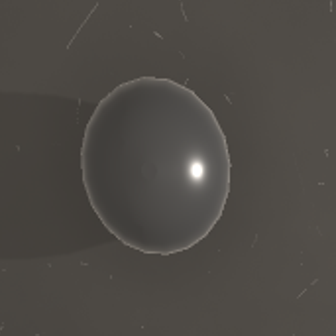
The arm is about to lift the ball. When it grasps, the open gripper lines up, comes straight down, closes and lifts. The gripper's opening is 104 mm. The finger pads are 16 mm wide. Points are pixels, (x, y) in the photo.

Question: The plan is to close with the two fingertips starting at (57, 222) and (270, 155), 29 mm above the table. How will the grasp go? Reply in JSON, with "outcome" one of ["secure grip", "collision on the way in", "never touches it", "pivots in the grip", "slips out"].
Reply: {"outcome": "secure grip"}
